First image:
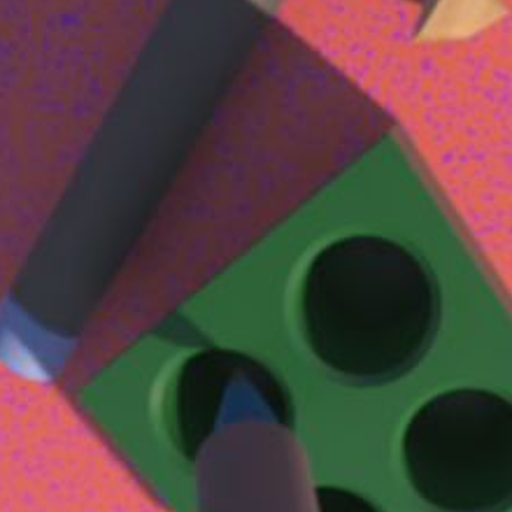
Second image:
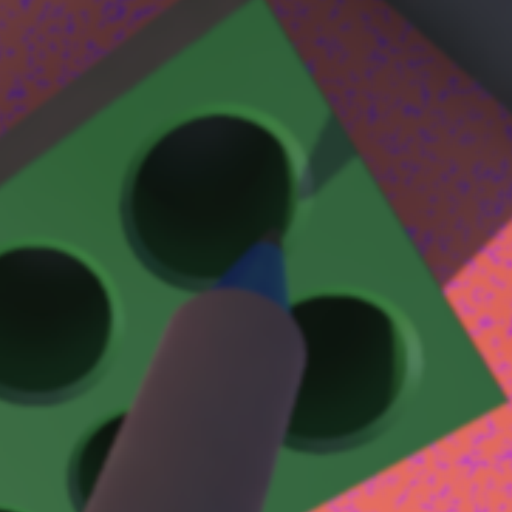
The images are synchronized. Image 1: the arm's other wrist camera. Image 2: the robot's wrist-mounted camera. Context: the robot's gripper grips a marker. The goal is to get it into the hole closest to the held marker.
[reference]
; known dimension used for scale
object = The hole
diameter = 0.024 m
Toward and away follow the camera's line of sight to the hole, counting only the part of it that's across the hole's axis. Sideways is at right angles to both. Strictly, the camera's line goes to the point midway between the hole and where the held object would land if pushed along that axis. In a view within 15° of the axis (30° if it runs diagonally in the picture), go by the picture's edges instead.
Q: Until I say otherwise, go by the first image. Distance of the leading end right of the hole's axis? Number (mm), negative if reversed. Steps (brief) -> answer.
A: Leading end at (238, 372), hole at (222, 415)
Gap along the axis ≈ 2.3 mm
Pushed straight in, it lands at (240, 369)
Its miss has a component of 19.9 px right
Scale that way ≈ 5.39 px/mm
Offset = 19.9 / 5.39 = 3.7 mm
Answer: 3.7
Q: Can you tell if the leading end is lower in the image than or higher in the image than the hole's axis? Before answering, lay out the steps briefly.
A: Leading end at (238, 372), hole at (222, 415)
Gap along the axis ≈ 2.3 mm
Pushed straight in, it lands at (240, 369)
Its miss has a component of 47.1 px up in the image
Scale that way ≈ 5.42 px/mm
Offset = 47.1 / 5.42 = 8.7 mm
Answer: higher
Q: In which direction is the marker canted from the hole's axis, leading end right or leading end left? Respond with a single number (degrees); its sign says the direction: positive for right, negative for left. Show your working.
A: Leading end at (238, 372)
30 mm back along its center line: (250, 465)
If it were straight, that would be at (205, 422)
The difference has a component of 42.3 px right
At about 6.36 px/mm, that's 42.3 / 6.36 = 6.7 mm
Its rear end leans asin(6.7 / 30) = 13° that way, so its leading end points left
Answer: -13
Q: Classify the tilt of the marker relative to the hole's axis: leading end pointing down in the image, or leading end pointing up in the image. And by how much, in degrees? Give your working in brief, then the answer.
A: Leading end at (238, 372)
30 mm back along its center line: (250, 465)
If it were straight, that would be at (205, 422)
The difference has a component of 45.6 px down in the image
At about 6.24 px/mm, that's 45.6 / 6.24 = 7.3 mm
Its rear end leans asin(7.3 / 30) = 14° that way, so its leading end points up in the image
Answer: 14° up
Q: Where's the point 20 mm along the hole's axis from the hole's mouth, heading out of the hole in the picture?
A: (200, 450)
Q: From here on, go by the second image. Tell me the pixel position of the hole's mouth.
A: (214, 202)
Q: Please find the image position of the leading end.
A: (274, 234)
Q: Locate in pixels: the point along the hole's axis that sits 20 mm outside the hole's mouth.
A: (225, 241)
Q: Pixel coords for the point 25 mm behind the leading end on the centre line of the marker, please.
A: (241, 325)
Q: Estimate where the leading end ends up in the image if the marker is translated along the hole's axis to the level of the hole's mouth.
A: (273, 229)
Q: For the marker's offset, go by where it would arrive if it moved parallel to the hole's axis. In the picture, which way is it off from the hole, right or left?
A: right
